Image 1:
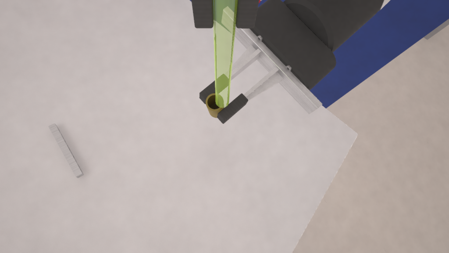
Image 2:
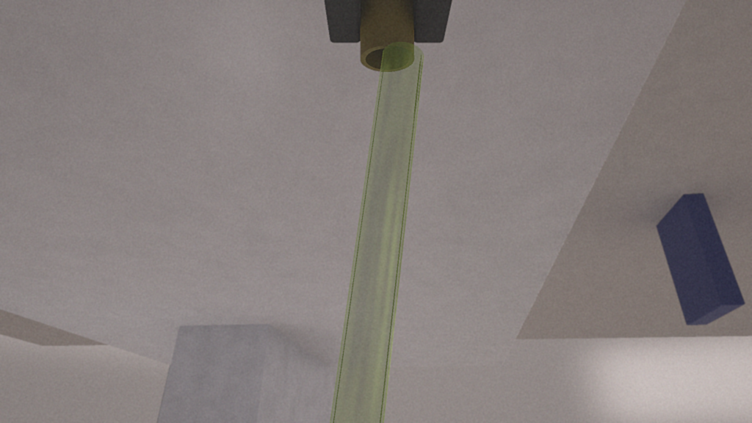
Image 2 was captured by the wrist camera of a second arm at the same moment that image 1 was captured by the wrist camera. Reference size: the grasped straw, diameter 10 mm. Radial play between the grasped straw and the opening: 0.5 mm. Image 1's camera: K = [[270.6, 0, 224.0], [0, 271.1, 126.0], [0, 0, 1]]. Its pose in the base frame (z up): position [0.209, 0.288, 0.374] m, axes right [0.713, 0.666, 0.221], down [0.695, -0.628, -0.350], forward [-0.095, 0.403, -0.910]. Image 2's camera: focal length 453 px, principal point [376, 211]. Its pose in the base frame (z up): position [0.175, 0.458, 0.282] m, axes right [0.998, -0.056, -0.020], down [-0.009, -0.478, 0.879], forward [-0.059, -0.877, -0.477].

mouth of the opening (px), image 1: [214, 102]
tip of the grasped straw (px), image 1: [222, 101]
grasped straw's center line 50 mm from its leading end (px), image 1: [223, 66]
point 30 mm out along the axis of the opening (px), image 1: [212, 92]
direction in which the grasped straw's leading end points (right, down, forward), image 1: [-0.02, 0.31, 0.95]
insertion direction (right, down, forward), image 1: [0.01, 0.12, 0.99]
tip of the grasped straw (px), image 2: [403, 55]
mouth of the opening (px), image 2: [387, 59]
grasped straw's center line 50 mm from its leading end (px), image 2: [377, 258]
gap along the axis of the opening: 1 mm
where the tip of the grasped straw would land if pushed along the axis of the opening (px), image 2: [403, 50]
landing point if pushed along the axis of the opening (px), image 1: [222, 101]
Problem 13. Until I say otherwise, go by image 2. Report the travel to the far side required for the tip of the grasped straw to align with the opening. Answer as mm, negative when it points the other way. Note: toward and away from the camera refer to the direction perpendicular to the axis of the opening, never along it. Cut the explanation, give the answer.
+4
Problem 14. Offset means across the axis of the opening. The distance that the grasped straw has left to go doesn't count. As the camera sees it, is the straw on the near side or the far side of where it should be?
the near side
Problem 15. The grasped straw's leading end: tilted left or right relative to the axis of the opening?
right
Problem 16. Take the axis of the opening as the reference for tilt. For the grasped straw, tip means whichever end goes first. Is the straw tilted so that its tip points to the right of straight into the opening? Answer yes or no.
yes
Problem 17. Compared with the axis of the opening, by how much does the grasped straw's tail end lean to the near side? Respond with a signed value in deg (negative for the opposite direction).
+9
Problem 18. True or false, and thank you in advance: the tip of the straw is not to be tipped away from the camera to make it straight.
True
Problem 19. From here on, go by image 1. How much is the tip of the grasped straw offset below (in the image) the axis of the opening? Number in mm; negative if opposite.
0
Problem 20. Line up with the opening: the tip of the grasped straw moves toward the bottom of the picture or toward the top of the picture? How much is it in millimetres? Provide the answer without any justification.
0 mm
